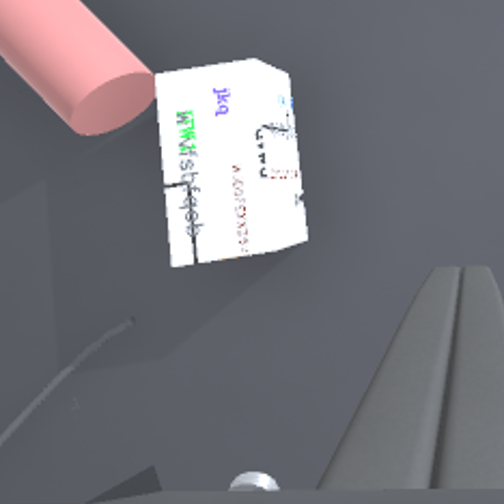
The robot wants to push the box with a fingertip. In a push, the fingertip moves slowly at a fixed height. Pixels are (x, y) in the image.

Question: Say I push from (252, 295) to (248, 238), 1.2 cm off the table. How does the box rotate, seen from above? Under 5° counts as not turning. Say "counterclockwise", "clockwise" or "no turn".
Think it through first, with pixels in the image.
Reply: In the image, it goes mostly up.
The center of mass is at (235, 161). Projected to the push's height, it's at (241, 162).
The push's line passes through the center of mass.
Pushing up, through the center of mass, slides it with almost no turn.
Answer: no turn
